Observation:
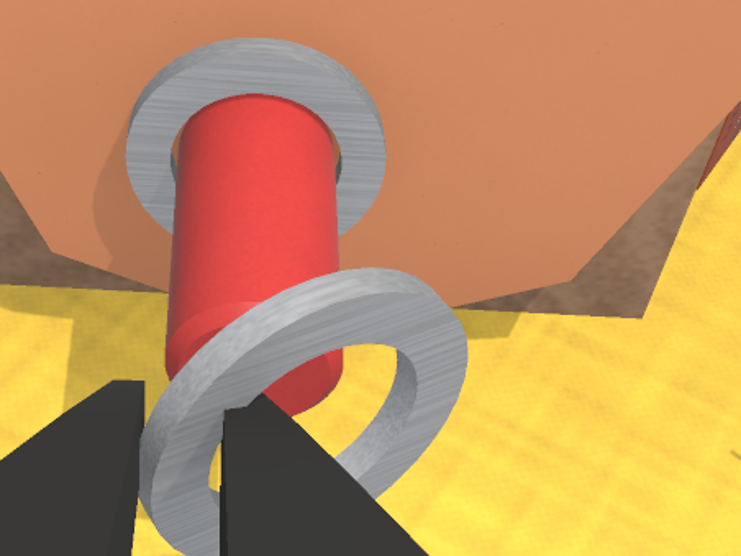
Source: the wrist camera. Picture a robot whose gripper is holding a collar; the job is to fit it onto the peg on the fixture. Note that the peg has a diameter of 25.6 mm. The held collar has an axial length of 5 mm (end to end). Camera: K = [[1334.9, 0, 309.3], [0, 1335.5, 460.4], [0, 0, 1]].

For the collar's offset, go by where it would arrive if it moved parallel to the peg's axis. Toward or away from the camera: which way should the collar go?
Away from the camera

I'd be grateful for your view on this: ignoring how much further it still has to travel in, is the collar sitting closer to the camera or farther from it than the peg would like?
closer

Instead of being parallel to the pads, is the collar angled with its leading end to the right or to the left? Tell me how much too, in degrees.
left, 29 degrees

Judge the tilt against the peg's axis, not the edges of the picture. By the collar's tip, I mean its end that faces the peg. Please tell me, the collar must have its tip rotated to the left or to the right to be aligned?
To the right.

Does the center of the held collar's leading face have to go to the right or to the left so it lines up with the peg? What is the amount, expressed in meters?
left, 0.005 m

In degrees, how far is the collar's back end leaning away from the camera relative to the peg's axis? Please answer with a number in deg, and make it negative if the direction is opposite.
0

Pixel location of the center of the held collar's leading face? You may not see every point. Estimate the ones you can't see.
[296, 410]

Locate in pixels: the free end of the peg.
[254, 375]

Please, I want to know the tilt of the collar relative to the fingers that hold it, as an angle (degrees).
39 degrees

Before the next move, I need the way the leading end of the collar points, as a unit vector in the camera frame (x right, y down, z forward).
[-0.51, -0.69, 0.52]

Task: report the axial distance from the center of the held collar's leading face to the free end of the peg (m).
0.025 m

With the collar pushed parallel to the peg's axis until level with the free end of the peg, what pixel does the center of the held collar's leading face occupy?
[294, 259]
